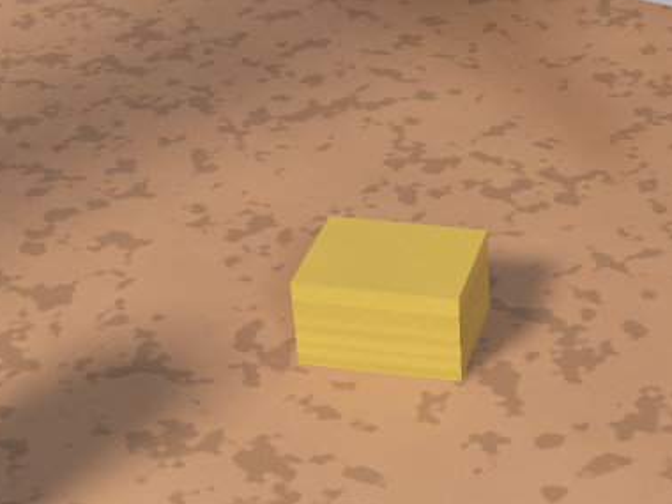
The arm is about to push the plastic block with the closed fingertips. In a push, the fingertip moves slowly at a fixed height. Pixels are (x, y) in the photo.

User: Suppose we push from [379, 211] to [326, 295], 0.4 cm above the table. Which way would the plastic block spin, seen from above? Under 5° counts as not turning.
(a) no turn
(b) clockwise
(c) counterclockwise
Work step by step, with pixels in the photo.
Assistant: In the photo, it goes mostly down.
The center of mass is at [393, 296]. Projected to the push's height, it's at [395, 322].
The push's line passes left of the center of mass.
Pushing down, left of the center of mass, turns it counterclockwise.
Answer: c
